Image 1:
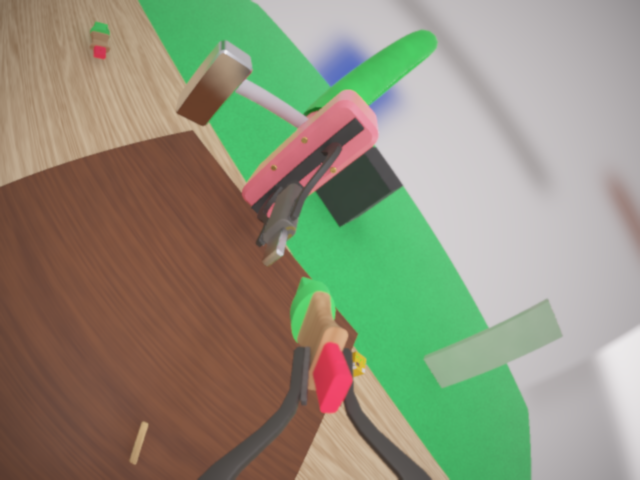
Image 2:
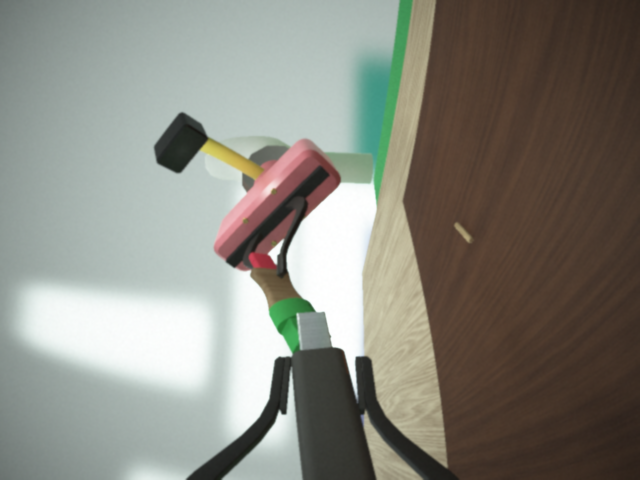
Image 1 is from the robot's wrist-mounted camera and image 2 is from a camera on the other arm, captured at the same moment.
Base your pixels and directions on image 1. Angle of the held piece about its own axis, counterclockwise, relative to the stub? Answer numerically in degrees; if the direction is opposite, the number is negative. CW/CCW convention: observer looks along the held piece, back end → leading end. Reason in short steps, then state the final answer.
Across its leading end, its midline runs from [295, 293] to [317, 299]
Matched to the stub, that would run from [298, 289] to [314, 303]
So it's rolled about 27° counterclockwise
Final answer: 27
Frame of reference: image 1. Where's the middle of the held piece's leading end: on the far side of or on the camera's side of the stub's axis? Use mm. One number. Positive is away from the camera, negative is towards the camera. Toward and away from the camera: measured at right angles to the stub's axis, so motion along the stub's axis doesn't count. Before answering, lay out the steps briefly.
Image 1: leading end at [306, 296], stub at [271, 259]
Image 2: leading end at [312, 345], stub at [311, 314]
Let g be the gap along the axis, d the offset away from image 1's camera, and s the offset to the right in image 1
s ≈ 19.7 mm
In image 1 it looks 13.0 mm out along the axis: 0.59 g + 0.8 d - 0.09 s = 13.0
In image 2 it looks -14.9 mm out along the axis: 0.68 g - 0.48 d - 0.55 s = -14.9
Solving: g = 4.6 mm, d = 15.0 mm
Final answer: 15.0
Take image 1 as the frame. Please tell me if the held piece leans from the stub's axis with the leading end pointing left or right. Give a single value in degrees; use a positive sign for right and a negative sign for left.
-7
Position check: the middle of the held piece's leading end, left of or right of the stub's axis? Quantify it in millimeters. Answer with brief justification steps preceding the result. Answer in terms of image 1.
Leading end at [306, 296], stub at [271, 259]
Gap along the axis ≈ 4.6 mm
Pushed straight on, it lands at [307, 290]
Its miss has a component of 40.5 px right
Scale that way ≈ 2.06 px/mm
Offset = 40.5 / 2.06 = 19.7 mm
Final answer: right, 19.7 mm
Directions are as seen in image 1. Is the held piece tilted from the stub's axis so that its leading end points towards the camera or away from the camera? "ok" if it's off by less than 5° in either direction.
away
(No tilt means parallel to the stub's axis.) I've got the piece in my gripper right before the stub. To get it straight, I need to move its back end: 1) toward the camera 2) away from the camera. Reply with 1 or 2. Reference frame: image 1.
2
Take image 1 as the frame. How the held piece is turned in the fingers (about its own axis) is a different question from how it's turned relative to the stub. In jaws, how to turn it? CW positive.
-18°
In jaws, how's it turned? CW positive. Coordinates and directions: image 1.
+18°
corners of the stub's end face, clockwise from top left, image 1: [262, 263], [276, 252], [280, 255], [266, 267]
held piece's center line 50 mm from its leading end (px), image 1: [322, 351]
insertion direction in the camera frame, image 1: [0.03, -0.52, 0.85]
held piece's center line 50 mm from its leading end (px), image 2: [273, 280]
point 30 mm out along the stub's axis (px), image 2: [304, 272]
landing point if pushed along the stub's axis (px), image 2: [313, 352]
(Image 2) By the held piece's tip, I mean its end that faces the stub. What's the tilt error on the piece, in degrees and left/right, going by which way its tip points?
20° right
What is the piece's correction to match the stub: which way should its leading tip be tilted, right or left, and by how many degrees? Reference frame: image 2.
Left, 20 degrees
